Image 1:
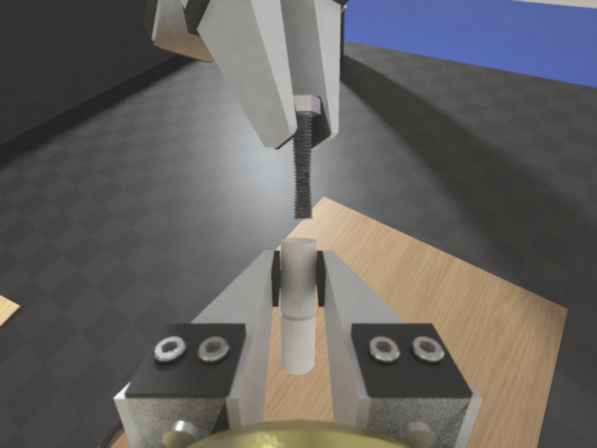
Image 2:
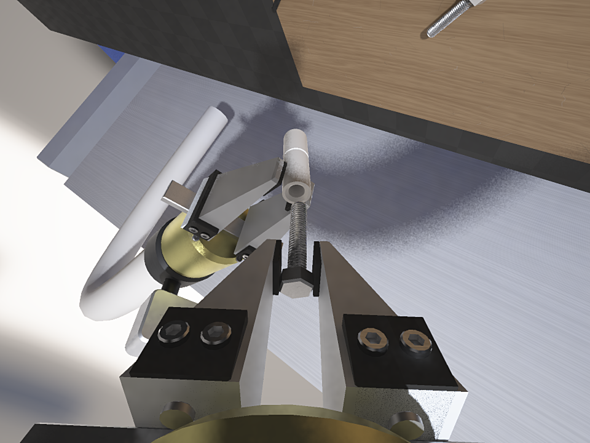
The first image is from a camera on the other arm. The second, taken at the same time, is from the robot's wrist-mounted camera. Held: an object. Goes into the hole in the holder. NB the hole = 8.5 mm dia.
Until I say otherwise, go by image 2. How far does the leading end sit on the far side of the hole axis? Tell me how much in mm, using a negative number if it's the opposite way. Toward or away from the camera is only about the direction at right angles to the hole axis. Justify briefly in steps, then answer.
Image 2: leading end at [299, 206], hole at [296, 193]
Image 1: leading end at [303, 219], hole at [299, 240]
Let g be the gap along the axis, d the offset away from image 2's camera, and s the offset to the right in image 2
s ≈ 1.0 mm
In image 2 it looks 6.7 mm out along the axis: 0.64 g + 0.77 d = 6.7
In image 1 it looks 8.8 mm out along the axis: 0.99 g - 0.12 d + 0.11 s = 8.8
Solving: g = 8.9 mm, d = 1.3 mm
Answer: 1.3

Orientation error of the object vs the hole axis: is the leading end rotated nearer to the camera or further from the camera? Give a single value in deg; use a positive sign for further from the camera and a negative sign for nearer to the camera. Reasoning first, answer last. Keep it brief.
If it were straight, the object would be seen about 42° from end-on
It's seen about 42° from end-on
Its back end leans 42 - 42 = 0°
Answer: 0

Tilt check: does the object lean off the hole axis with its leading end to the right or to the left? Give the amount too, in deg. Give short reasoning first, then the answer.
Leading end at [299, 206]
30 mm back along its center line: [297, 255]
If it were straight, that would be at [300, 255]
The difference has a component of 3.4 px to the left
At about 2.4 px/mm, that's 3.4 / 2.4 = 1.4 mm
Its back end leans asin(1.4 / 30) = 3° that way, so its leading end points to the right
Answer: 3° right
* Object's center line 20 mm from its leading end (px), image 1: [302, 168]
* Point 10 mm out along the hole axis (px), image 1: [299, 216]
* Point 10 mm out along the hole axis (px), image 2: [297, 206]
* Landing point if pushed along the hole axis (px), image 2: [298, 195]
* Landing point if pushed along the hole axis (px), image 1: [303, 240]

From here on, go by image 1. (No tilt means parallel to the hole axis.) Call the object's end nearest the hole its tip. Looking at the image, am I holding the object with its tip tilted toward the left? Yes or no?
No
